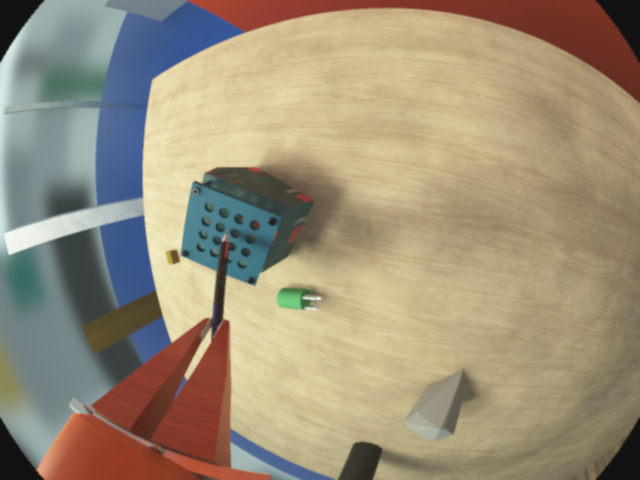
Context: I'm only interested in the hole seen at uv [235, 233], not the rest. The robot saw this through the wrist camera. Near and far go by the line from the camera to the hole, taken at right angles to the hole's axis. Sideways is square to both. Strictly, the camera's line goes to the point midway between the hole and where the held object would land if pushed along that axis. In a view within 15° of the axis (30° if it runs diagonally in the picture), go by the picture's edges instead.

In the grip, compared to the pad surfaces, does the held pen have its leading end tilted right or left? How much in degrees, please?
6° left
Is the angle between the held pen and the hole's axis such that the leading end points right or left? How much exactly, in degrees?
23° left
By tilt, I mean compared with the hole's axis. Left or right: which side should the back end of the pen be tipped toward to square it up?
Left
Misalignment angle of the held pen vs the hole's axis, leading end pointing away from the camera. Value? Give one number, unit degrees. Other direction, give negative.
-18
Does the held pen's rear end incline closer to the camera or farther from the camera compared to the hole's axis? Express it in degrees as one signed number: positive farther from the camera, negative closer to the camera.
18
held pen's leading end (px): (227, 231)
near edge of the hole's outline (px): (237, 229)
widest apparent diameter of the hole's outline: 11 px
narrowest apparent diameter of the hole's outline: 9 px
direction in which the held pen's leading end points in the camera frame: [-0.11, -0.82, 0.56]
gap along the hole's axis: 1.5 mm
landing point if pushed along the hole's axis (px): (227, 230)
